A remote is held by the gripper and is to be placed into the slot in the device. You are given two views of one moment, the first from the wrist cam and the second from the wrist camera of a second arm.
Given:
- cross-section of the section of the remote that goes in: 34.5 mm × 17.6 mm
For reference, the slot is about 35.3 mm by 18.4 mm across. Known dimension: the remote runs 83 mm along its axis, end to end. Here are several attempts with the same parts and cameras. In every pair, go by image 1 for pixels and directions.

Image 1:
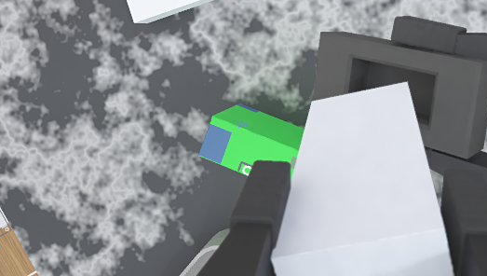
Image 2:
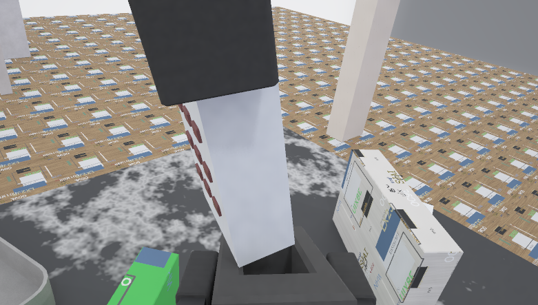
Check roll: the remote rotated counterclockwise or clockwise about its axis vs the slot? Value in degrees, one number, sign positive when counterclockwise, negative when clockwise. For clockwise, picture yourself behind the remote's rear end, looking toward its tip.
+17
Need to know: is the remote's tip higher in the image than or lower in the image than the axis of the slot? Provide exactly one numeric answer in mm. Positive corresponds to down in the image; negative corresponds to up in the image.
+6.2
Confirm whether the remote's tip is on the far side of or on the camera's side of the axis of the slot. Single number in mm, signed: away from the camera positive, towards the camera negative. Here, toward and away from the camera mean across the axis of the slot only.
+5.4
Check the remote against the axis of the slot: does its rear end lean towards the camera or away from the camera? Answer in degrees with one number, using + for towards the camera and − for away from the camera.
+27
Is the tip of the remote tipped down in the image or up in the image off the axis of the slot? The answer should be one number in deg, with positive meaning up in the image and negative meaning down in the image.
+22
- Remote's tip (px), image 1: [364, 114]

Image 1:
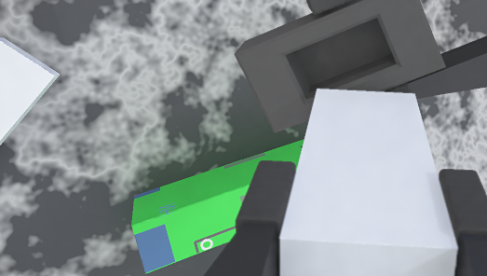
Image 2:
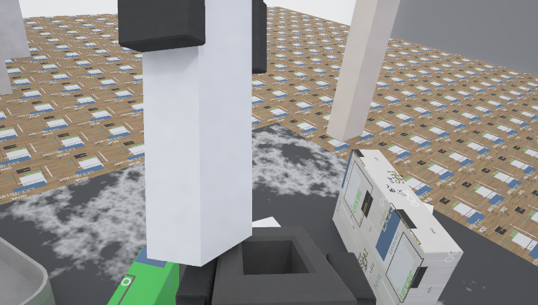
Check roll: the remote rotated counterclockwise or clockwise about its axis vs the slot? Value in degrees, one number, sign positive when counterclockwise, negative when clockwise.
-26
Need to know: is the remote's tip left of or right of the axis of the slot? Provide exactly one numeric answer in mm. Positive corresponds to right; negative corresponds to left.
+9.3
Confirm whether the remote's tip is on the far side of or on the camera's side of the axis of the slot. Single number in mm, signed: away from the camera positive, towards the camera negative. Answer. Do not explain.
+18.7
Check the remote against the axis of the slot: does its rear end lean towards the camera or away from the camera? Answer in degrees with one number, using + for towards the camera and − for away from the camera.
+1
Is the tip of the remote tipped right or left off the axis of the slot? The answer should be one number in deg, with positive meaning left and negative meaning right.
0
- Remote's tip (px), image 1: [364, 114]

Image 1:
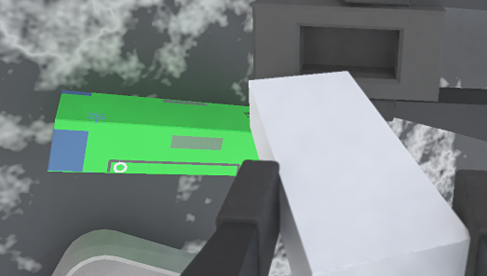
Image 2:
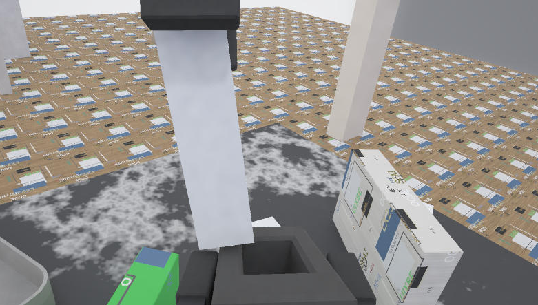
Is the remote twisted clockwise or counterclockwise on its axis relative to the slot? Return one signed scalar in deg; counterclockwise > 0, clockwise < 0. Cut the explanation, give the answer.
0
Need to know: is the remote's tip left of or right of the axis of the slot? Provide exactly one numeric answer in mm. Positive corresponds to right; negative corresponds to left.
-13.5
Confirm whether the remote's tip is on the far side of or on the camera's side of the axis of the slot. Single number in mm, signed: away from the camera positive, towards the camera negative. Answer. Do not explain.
+17.3
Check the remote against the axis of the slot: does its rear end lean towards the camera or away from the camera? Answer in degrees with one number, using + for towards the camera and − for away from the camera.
-3
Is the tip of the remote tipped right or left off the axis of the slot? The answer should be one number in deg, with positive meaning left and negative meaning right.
+21
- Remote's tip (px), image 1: [299, 98]

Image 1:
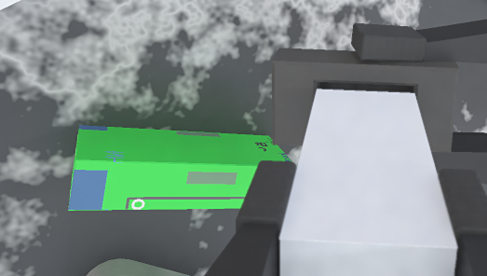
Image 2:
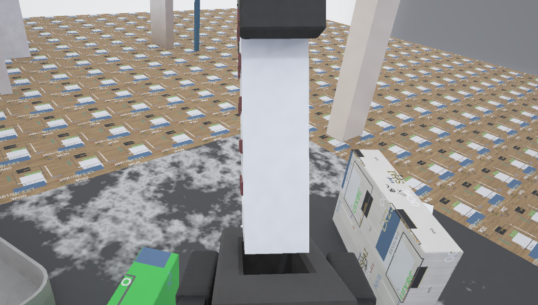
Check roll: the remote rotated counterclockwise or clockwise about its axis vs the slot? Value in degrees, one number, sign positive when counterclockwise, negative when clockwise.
0
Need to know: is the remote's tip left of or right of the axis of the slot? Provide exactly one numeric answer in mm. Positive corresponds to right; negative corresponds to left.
0.0
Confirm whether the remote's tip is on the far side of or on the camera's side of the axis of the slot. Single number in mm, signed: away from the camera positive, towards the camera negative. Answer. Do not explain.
0.0
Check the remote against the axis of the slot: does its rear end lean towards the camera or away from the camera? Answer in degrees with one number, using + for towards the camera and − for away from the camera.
0
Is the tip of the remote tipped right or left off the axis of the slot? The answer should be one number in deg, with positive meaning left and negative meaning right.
0
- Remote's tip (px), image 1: [364, 114]
